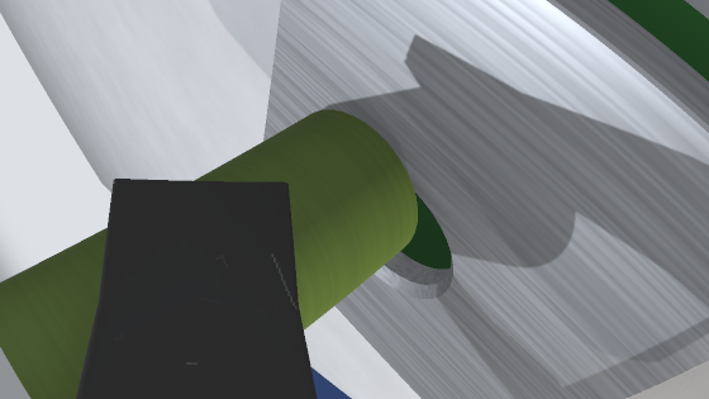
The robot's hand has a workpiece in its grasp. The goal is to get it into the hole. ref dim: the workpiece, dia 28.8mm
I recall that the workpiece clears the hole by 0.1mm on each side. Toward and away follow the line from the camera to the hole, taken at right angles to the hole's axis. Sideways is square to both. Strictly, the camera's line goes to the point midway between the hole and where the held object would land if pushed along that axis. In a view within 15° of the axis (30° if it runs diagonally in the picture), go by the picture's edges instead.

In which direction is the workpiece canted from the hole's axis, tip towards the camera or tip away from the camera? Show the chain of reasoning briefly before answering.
If it were straight, the workpiece would be seen about 61° from end-on
It's seen about 54° from end-on
Its tail end leans 61 - 54 = 7° towards the camera, so its tip points away from the camera
Answer: away

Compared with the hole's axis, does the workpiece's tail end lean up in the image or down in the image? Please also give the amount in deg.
up, 1°

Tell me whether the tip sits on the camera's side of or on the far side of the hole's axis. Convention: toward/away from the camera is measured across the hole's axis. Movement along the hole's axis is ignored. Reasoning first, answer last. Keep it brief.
Tip at (351, 184), hole at (384, 230)
Gap along the axis ≈ 3.6 mm
Pushed straight in, it lands at (365, 173)
Its miss has a component of 20.5 px towards the camera
Scale that way ≈ 2.71 px/mm
Offset = 20.5 / 2.71 = 7.6 mm
Answer: camera's side
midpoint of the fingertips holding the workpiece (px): (199, 247)
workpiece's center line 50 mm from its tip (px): (102, 345)
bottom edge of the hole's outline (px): (430, 289)
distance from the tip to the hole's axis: 12.8 mm
